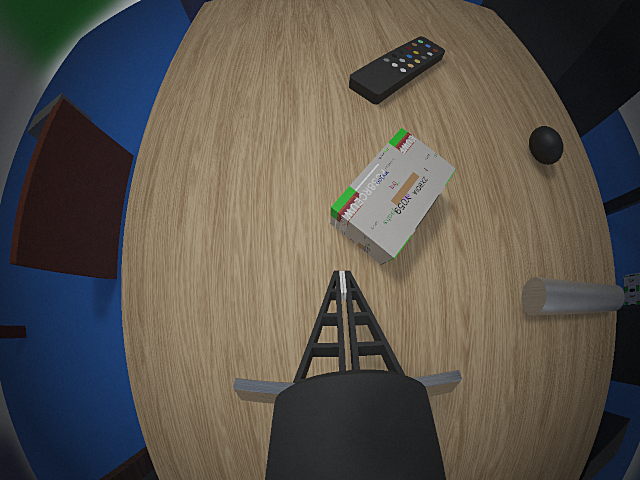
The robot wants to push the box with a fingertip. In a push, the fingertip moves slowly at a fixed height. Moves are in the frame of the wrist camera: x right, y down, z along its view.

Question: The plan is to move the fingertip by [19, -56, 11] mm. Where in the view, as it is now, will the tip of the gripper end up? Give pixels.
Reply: [366, 197]

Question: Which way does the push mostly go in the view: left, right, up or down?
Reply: up

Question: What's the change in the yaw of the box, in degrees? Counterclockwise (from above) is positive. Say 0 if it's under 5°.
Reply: -15
